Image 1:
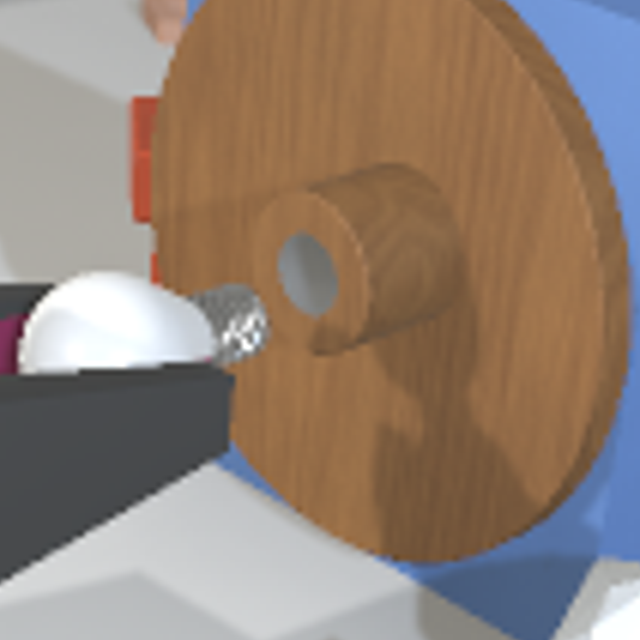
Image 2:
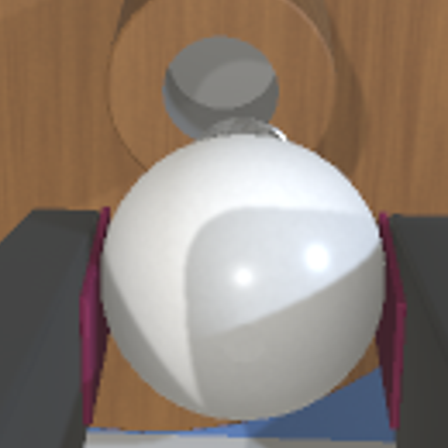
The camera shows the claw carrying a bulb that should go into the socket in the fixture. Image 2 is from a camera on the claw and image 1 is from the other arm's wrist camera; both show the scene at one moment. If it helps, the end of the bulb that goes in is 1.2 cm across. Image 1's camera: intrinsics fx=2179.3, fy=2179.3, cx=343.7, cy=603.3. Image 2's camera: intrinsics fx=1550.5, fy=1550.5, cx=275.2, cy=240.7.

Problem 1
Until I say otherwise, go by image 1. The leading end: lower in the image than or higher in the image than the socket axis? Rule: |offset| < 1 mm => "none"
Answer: lower

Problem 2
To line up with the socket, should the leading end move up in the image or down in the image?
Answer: up

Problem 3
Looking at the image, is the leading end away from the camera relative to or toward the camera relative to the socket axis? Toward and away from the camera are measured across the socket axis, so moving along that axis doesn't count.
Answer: toward

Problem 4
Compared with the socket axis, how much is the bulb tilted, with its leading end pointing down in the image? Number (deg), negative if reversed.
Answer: 1
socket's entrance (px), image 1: [307, 274]
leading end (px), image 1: [243, 319]
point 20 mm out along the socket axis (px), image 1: [214, 305]
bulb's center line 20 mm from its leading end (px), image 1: [145, 349]
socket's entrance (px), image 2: [220, 92]
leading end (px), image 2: [242, 167]
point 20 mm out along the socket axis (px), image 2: [216, 160]
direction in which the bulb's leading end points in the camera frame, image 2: [-0.02, -0.41, 0.91]
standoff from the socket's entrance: 16.1 mm
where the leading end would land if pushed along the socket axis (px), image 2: [243, 112]
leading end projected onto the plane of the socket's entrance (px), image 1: [318, 294]
